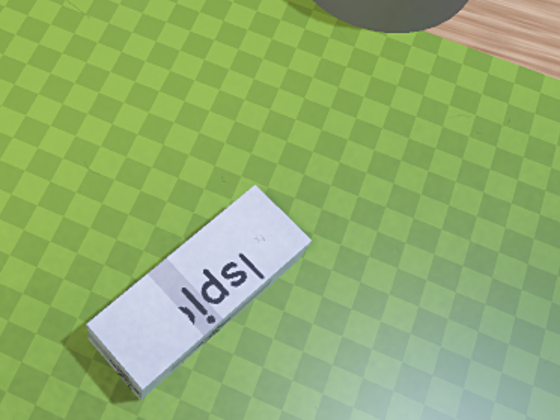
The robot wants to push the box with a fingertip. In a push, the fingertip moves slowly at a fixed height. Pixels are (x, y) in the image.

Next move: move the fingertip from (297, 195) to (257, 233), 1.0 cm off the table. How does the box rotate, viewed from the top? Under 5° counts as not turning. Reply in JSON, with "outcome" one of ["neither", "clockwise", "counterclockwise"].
{"outcome": "neither"}
